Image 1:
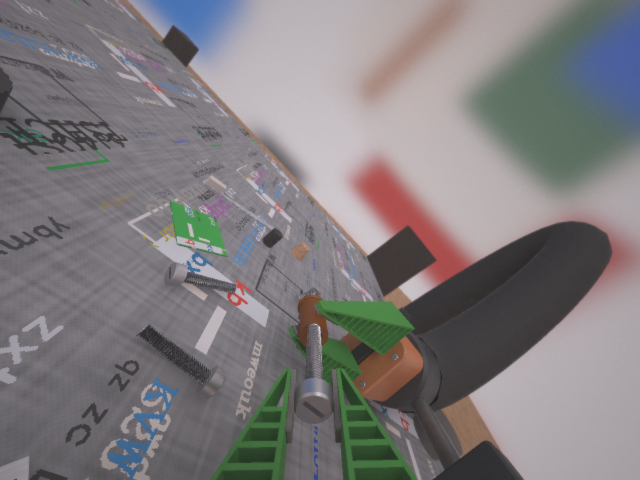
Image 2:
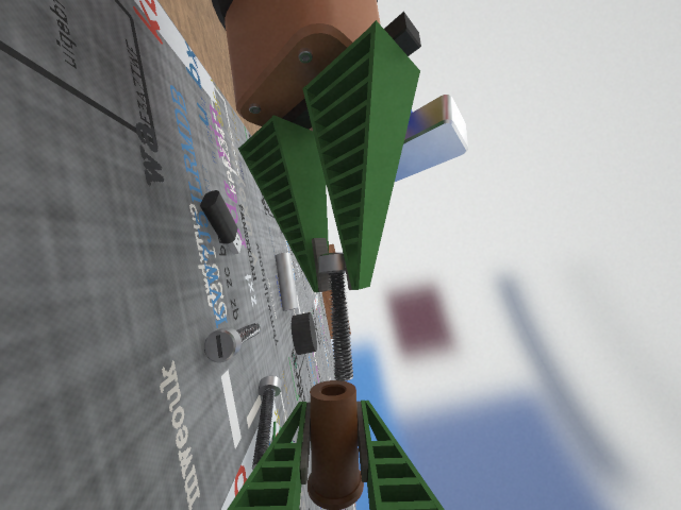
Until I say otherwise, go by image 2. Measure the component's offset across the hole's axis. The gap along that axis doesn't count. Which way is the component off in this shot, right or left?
It's off to the right.
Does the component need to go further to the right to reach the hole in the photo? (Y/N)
N
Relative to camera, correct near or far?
Near
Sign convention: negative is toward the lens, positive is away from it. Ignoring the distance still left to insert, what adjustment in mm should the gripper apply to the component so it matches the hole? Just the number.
-5
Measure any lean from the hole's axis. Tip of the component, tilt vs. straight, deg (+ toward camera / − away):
2°
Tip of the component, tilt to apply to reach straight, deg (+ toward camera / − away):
-2°
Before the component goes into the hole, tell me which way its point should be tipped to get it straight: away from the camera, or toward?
Away
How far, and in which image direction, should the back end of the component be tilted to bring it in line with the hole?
2° to the right
